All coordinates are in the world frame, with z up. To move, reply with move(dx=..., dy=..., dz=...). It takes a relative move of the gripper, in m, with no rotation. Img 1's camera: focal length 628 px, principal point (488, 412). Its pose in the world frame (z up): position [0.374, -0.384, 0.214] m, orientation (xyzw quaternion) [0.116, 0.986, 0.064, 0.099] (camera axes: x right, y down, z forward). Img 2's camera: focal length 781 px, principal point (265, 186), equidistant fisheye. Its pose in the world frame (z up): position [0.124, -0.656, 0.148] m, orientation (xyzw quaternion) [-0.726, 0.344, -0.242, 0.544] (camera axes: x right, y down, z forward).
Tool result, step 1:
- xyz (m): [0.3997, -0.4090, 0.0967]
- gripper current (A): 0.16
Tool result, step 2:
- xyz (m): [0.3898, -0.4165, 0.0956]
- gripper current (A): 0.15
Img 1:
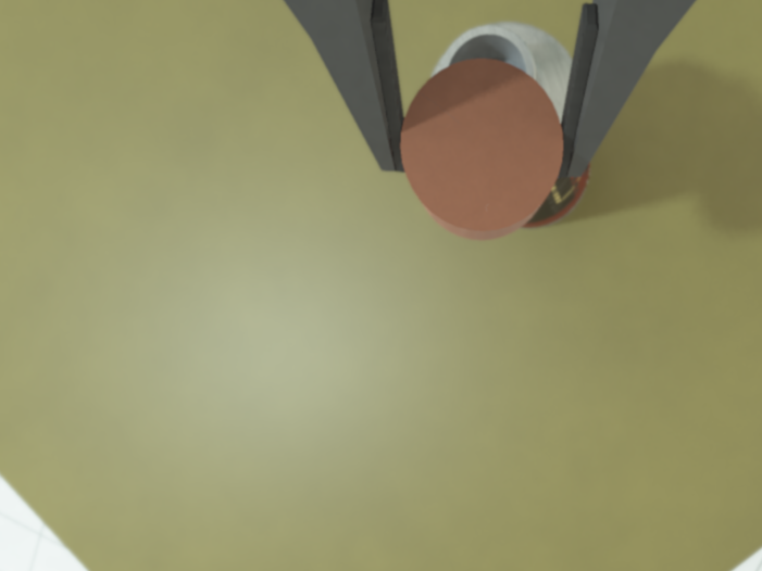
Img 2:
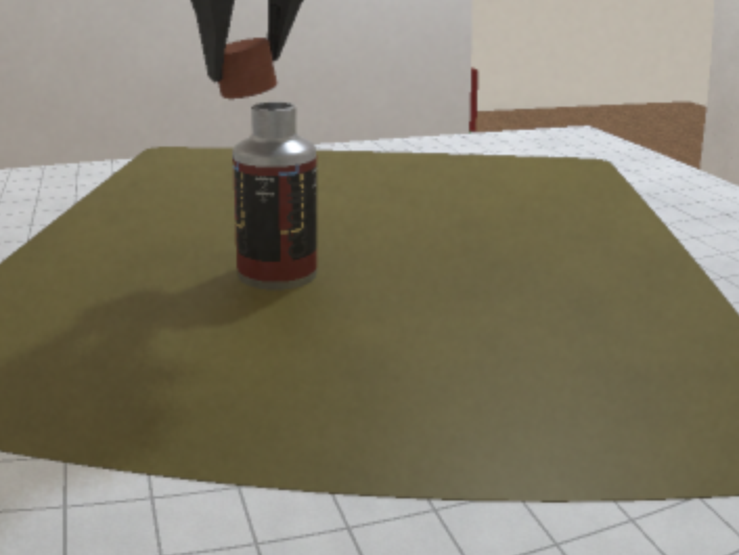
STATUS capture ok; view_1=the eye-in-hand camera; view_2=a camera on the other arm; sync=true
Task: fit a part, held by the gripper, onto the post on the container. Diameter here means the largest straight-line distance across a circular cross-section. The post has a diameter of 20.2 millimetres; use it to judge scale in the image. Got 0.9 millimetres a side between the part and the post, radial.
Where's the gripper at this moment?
[0.3898, -0.4165, 0.0956]
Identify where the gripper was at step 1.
[0.3997, -0.4090, 0.0967]
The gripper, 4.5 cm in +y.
move(dx=0.0000, dy=0.0450, dz=0.0000)
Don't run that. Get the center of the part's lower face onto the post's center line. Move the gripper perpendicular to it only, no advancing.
move(dx=-0.0046, dy=-0.0183, dz=0.0000)
